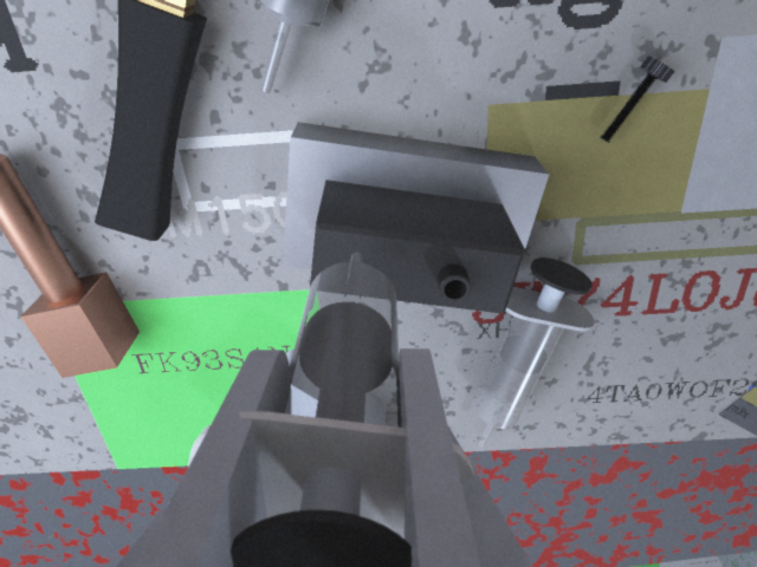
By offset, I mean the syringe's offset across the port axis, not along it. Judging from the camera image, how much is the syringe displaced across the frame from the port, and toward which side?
25.3 mm toward the left

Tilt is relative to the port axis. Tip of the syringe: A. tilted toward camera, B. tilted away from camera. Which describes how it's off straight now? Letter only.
B

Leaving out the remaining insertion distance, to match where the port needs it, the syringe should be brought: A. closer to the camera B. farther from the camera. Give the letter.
B

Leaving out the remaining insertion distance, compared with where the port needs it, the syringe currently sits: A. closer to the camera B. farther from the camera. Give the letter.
A

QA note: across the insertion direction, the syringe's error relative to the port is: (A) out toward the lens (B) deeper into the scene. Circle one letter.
A
